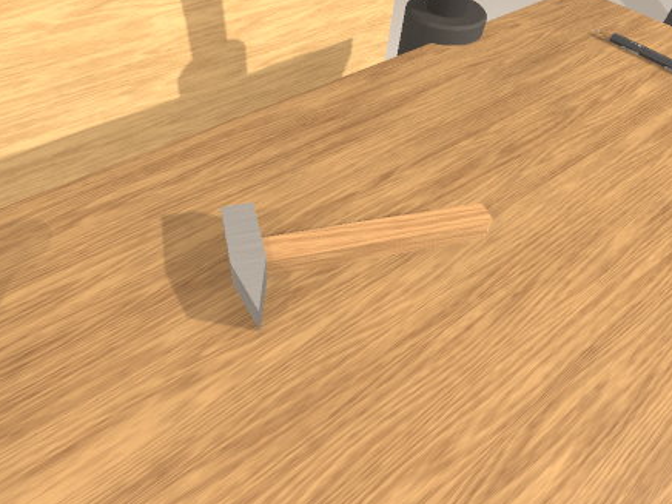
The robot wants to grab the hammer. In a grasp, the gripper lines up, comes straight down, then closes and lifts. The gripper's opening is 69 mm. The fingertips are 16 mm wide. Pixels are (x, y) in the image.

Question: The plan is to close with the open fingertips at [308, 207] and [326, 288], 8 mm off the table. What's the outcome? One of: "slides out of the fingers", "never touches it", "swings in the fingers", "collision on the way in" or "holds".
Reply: holds
